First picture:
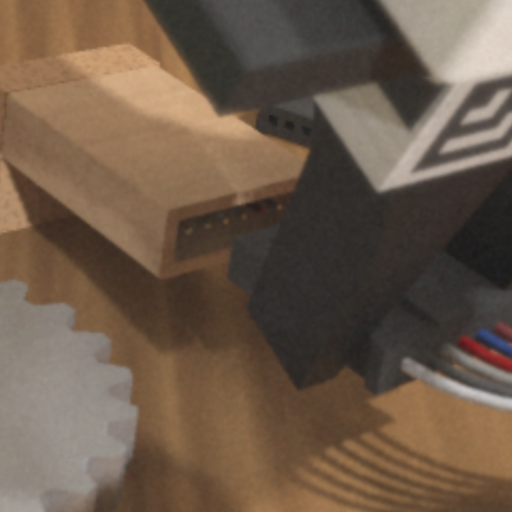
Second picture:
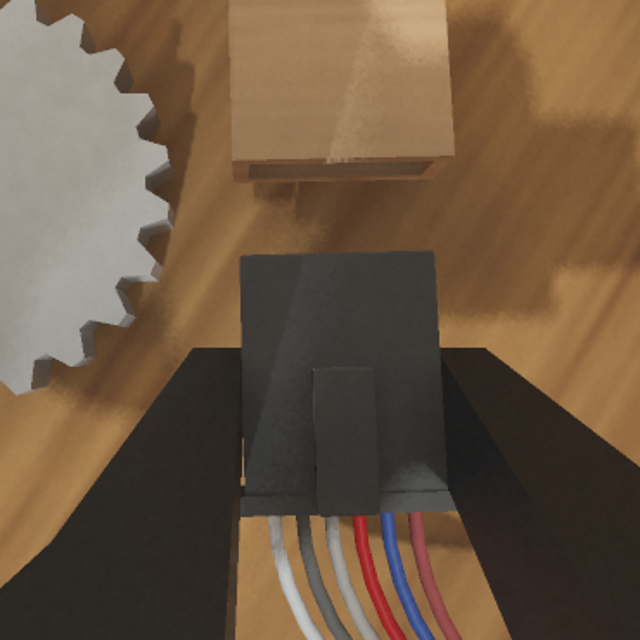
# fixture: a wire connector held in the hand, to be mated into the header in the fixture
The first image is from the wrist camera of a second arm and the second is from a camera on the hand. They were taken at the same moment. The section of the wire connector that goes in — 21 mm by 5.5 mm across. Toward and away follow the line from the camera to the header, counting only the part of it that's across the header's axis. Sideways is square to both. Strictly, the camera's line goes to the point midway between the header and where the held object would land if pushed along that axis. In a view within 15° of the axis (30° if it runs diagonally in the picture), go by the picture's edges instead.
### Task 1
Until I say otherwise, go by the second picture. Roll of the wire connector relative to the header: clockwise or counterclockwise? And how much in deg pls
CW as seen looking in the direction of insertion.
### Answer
counterclockwise, 1°
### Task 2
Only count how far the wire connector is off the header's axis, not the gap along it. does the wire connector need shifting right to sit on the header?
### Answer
yes
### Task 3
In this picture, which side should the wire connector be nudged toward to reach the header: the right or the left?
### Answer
It should be nudged toward the right.
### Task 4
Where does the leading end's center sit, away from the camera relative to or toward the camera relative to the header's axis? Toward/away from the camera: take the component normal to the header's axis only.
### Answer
toward
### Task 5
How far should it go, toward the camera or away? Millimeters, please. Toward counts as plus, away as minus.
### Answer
-4 mm
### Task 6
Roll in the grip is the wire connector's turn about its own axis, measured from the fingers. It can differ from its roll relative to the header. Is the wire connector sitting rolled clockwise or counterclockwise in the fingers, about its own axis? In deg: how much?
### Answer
0°
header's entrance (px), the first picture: [242, 224]
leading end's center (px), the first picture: [294, 236]
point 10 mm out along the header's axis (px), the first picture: [293, 260]
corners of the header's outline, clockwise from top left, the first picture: [178, 220], [309, 186], [302, 227], [172, 264]
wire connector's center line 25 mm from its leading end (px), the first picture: [438, 335]
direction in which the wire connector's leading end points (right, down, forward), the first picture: [-0.66, -0.45, 0.60]
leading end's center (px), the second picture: [333, 255]
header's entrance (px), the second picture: [338, 170]
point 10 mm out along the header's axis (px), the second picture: [341, 252]
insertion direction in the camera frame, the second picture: [-0.03, -0.99, 0.11]
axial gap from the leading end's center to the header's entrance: 11 mm
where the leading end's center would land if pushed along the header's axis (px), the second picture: [330, 160]
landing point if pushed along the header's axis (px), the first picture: [237, 197]
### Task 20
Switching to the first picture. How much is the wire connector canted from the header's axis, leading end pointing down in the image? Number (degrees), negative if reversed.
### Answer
0
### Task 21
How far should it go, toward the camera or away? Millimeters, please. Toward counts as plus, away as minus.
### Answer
-4 mm
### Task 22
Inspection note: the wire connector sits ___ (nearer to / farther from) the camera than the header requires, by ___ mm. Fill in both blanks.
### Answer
Nearer to, 4 mm
